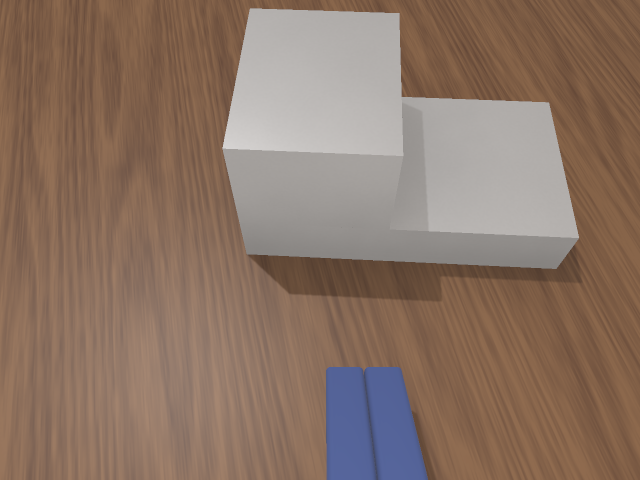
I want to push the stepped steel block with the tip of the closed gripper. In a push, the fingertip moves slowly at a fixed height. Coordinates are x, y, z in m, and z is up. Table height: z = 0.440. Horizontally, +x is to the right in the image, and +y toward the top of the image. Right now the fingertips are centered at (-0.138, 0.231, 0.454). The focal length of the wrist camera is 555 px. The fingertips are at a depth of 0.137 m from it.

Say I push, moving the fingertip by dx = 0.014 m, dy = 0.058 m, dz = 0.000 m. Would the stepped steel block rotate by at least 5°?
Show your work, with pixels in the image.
The push goes from (363, 383) to (400, 194).
In the image, it goes mostly up.
The center of mass is at (367, 152). Projected to the push's height, it's at (366, 165).
The push's line passes right of the center of mass.
Pushing up, right of the center of mass, turns it counterclockwise.
Answer: Yes.
